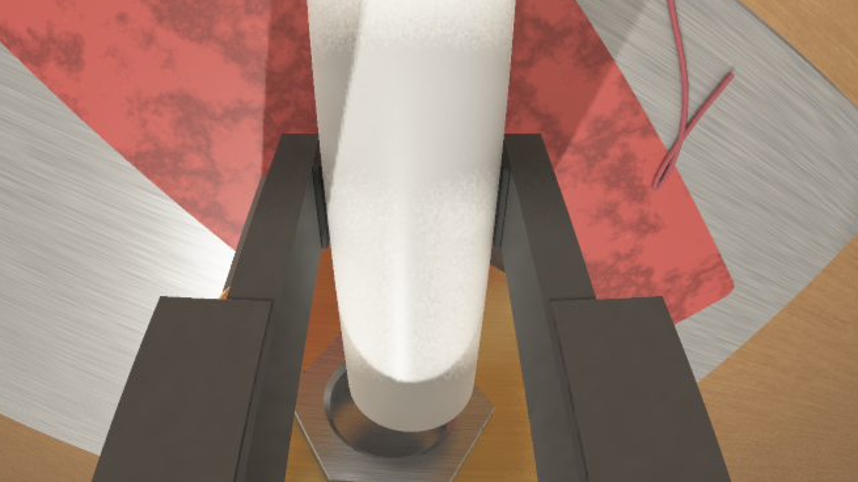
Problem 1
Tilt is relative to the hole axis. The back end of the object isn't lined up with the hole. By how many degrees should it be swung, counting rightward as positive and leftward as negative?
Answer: +7.2°
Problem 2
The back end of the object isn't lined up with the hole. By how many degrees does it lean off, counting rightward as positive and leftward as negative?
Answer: -7.2°
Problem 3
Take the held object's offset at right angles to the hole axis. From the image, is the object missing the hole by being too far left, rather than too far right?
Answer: No
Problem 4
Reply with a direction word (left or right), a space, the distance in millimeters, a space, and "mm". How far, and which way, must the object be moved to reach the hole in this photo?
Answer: left 4.7 mm
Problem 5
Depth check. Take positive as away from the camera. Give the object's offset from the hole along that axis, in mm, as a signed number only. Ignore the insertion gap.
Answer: +1.3
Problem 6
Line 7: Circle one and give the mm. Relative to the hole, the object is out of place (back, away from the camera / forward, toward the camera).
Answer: Back, away from the camera, 1.3 mm
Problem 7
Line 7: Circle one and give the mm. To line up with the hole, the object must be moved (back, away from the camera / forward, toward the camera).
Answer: Forward, toward the camera, 1.3 mm
